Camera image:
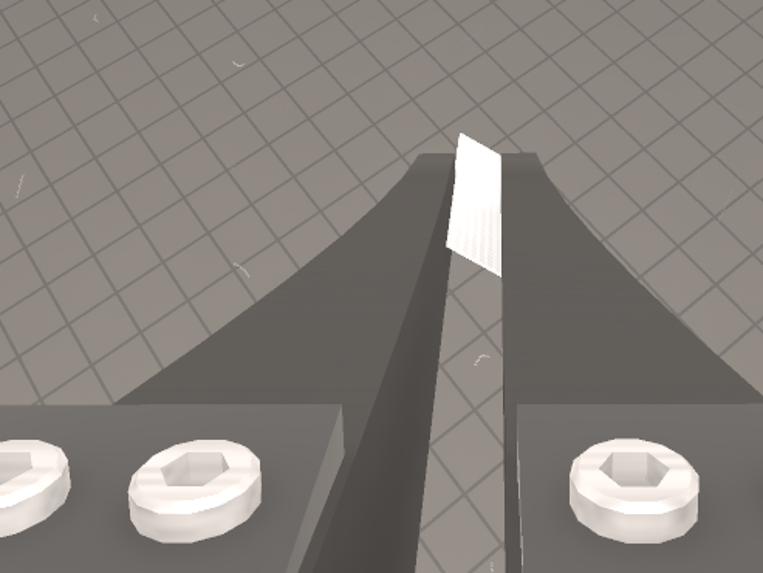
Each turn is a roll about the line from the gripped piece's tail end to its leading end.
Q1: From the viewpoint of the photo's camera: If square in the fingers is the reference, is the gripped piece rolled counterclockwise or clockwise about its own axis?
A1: clockwise

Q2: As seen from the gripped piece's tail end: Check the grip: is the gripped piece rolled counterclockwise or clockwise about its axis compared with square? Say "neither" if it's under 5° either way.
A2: clockwise
